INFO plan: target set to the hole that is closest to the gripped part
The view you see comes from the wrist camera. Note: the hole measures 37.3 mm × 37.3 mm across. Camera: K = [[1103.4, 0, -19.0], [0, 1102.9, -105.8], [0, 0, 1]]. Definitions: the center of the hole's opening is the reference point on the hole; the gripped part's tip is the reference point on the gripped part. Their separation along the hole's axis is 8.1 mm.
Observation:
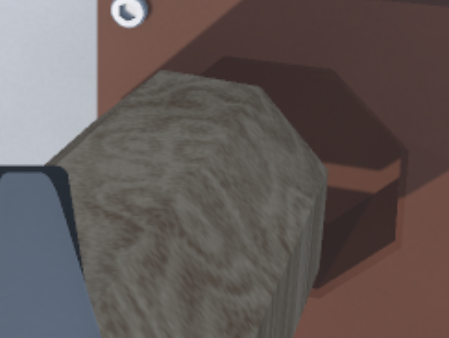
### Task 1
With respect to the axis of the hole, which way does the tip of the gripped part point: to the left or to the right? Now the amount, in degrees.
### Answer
right, 5°
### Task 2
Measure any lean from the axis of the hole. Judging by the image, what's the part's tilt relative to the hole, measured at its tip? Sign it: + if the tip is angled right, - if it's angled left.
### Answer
5°
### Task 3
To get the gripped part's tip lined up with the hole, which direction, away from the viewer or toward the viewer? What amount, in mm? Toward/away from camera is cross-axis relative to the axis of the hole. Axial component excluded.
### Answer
toward, 2 mm
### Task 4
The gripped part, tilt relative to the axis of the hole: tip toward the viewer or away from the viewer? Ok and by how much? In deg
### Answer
away, 5°
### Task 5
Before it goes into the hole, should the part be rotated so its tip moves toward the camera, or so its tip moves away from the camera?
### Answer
It should be rotated so its tip moves toward the camera.
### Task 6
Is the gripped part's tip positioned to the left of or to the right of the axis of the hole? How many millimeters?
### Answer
left, 9 mm
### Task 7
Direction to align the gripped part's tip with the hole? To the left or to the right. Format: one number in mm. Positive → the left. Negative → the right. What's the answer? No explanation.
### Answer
-9
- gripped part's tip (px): x=201, y=192
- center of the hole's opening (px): x=272, y=178
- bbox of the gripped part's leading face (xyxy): [87, 72, 326, 311]
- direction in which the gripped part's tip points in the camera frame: [0.43, -0.12, 0.89]
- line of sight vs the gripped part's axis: 26°
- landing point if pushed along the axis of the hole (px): x=210, y=168
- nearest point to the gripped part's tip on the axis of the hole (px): x=265, y=203
